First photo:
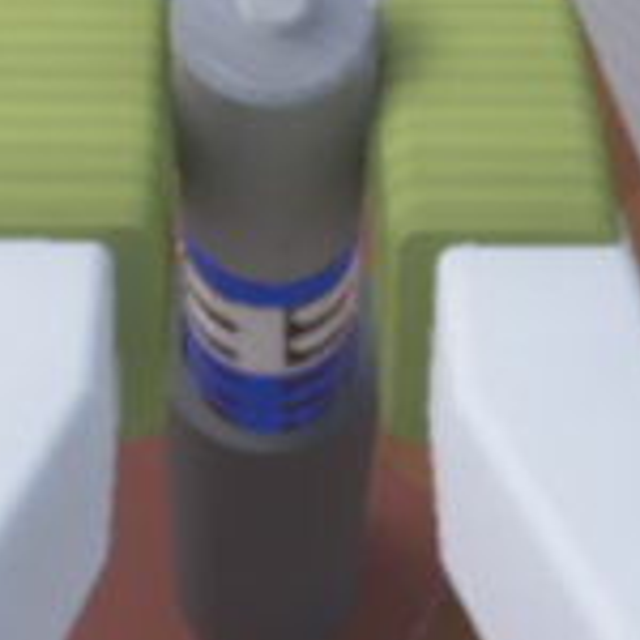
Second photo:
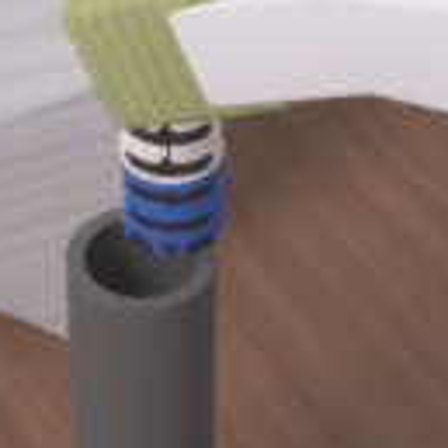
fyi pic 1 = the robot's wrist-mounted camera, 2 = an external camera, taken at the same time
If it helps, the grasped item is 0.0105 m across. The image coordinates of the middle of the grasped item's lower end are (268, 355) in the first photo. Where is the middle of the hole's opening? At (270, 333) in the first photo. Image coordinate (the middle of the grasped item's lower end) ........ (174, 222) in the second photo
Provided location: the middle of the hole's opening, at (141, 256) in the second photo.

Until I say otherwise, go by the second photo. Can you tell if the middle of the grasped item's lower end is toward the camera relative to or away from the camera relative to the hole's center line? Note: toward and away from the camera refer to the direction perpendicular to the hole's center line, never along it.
toward
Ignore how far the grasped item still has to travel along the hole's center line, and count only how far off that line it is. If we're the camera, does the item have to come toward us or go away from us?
away from us
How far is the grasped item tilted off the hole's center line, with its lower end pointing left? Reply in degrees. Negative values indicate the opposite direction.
-1
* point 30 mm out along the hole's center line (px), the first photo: (275, 136)
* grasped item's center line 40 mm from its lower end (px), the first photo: (273, 48)
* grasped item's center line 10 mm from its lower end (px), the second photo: (172, 149)
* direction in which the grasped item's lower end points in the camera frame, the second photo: [0.02, 0.82, 0.57]
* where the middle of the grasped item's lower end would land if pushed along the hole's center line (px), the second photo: (174, 266)
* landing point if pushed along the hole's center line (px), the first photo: (267, 390)
